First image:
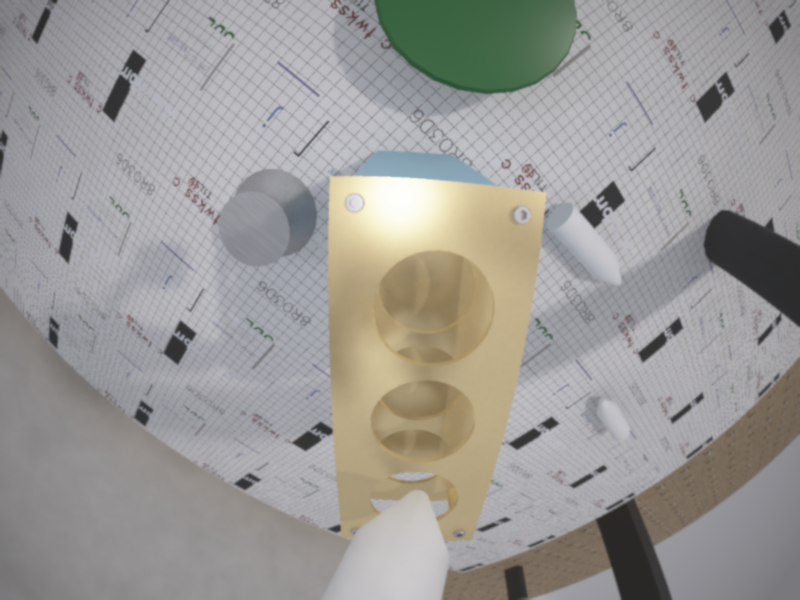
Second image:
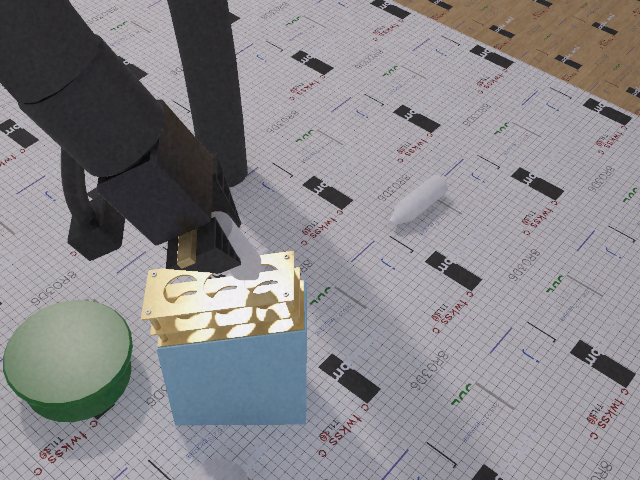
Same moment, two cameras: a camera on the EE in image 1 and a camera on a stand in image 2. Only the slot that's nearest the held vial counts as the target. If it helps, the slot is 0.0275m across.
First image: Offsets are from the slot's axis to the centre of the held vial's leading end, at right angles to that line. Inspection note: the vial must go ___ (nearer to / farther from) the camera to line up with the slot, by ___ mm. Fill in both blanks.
Farther from, 4.5 mm

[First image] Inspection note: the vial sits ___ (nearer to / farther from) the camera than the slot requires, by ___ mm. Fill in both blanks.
Nearer to, 4.5 mm

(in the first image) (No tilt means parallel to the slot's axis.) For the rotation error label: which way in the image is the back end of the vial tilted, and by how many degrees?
Left, 14°

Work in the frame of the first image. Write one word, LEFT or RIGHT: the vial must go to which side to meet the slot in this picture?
LEFT

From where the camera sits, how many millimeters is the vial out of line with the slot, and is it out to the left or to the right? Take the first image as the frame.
1.3 mm, to the right

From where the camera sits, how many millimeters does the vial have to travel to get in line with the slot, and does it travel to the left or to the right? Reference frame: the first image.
1.3 mm, to the left

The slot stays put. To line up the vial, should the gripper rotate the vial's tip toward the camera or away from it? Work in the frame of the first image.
Rotate the tip 6° toward the camera.
